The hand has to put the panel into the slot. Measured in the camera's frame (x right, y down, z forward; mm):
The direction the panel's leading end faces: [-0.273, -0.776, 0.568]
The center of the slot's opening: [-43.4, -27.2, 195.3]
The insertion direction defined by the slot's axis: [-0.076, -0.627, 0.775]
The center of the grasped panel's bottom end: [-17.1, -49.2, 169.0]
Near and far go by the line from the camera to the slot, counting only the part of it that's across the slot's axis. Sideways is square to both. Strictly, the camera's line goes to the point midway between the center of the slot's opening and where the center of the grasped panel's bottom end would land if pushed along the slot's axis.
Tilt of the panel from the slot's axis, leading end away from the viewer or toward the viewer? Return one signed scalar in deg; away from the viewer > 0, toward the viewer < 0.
-12
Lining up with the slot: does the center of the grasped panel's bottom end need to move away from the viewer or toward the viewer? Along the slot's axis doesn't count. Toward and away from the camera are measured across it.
away
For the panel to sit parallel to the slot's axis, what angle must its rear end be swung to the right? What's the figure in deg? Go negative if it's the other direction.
-14
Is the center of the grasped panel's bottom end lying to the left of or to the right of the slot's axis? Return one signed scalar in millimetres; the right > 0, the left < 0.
+18
